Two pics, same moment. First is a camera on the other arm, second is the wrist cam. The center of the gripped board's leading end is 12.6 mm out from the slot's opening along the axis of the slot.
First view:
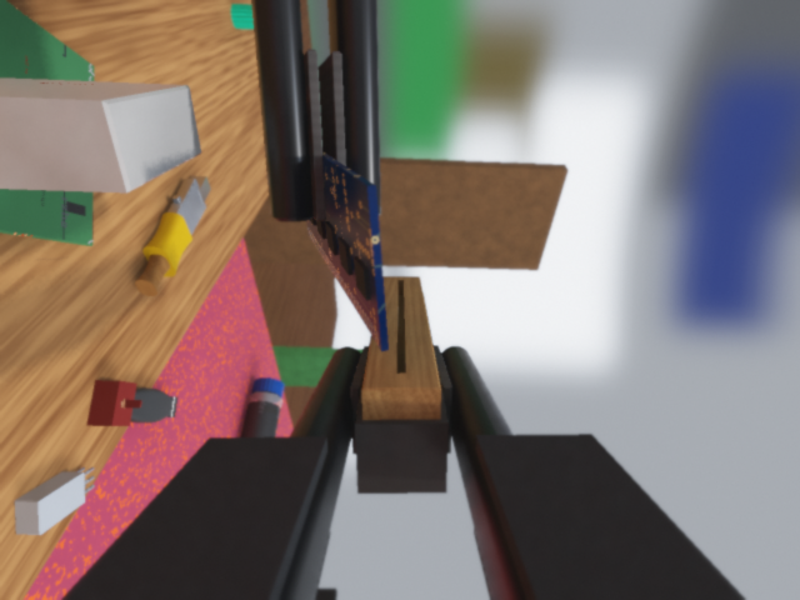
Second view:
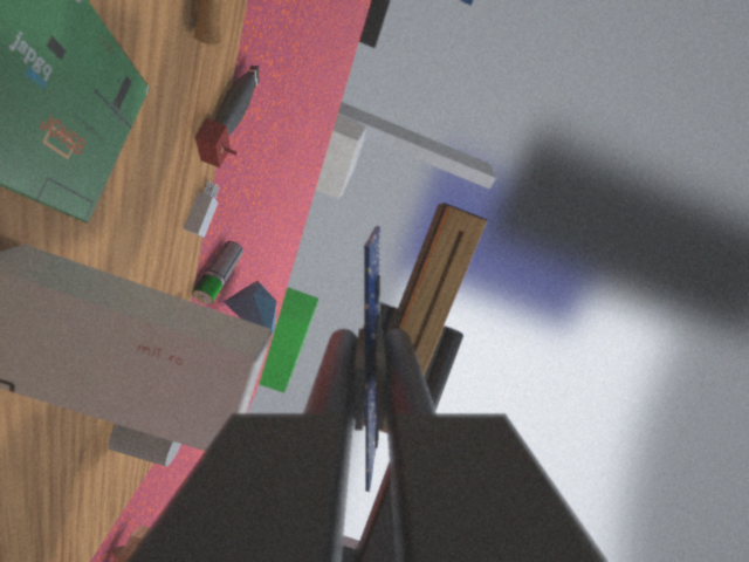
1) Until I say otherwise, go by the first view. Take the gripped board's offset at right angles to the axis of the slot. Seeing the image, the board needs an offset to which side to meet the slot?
The right
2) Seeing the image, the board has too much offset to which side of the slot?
The left
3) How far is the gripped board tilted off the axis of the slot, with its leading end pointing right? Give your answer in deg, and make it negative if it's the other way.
3
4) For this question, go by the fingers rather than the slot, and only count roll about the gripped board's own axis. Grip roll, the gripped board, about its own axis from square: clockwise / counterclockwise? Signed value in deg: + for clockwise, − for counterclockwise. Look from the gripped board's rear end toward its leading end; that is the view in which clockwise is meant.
0
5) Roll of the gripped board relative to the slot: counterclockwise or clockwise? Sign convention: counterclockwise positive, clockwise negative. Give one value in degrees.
20
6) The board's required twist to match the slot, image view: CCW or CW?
CW
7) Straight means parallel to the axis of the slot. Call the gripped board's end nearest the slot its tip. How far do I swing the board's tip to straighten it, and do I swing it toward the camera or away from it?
10°, toward the camera
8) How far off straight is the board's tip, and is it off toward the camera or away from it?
10°, away from the camera
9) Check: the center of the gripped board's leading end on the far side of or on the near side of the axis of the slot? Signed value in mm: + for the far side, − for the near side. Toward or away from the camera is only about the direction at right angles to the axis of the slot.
-5.2
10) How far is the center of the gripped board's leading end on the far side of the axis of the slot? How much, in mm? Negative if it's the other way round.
-5.2
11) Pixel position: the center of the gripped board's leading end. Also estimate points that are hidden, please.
(337, 277)
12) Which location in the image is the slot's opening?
(401, 313)
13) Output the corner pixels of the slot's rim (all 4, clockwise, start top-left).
(398, 281), (403, 281), (406, 370), (396, 370)
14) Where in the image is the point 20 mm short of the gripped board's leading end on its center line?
(328, 207)
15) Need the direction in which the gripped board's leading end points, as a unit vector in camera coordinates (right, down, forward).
[0.05, 0.89, 0.46]
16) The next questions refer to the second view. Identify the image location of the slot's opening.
(423, 327)
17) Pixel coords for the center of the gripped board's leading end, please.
(377, 335)
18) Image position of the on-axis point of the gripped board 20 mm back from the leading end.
(371, 360)
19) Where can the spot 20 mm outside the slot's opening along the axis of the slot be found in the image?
(429, 341)
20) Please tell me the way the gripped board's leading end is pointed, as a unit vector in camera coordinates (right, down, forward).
[0.08, -0.30, 0.95]
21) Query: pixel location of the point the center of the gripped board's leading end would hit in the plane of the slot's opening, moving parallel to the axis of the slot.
(377, 327)
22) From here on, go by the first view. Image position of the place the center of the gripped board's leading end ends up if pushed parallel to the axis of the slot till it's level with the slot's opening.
(340, 320)
